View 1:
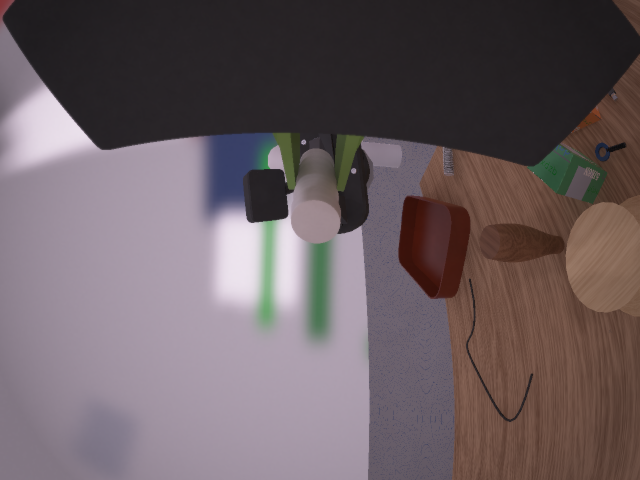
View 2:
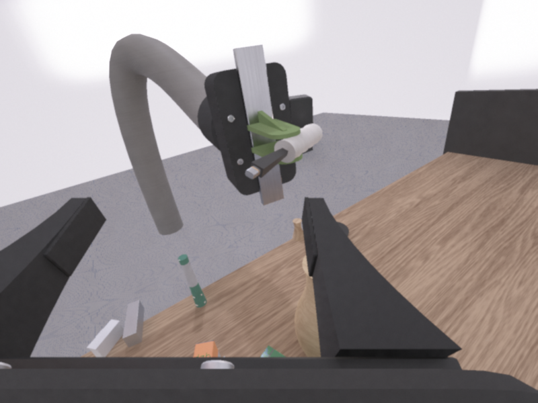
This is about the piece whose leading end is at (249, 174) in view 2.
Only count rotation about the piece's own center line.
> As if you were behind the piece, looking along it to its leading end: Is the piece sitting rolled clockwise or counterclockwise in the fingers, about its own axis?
Counterclockwise
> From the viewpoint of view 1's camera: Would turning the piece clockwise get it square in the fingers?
Yes
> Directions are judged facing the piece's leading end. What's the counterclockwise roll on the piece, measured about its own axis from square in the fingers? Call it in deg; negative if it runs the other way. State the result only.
-25
